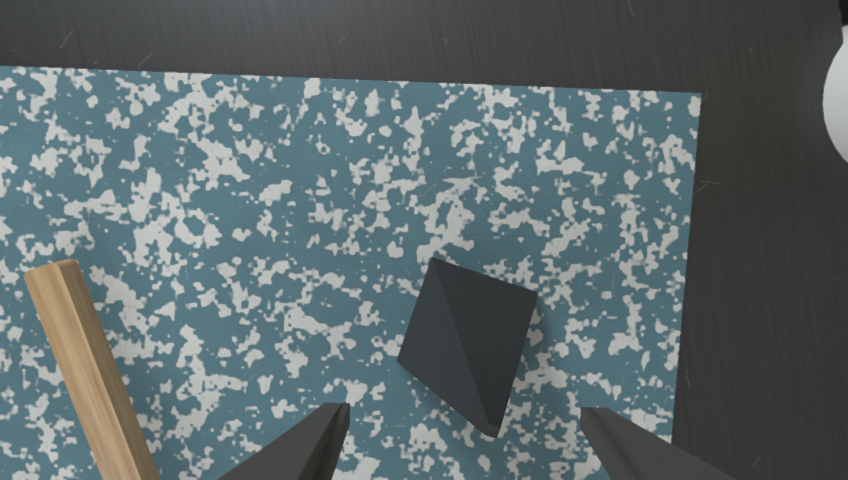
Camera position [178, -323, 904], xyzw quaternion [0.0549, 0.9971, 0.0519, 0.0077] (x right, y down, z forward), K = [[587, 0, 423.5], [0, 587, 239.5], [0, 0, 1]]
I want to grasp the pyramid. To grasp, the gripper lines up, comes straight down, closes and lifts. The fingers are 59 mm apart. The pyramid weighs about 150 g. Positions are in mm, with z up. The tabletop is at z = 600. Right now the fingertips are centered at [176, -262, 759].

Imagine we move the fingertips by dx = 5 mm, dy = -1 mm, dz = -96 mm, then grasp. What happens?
It slips out as the fingers close.

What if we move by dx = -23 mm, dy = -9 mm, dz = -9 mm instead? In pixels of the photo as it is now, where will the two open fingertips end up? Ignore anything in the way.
[435, 358] and [653, 362]
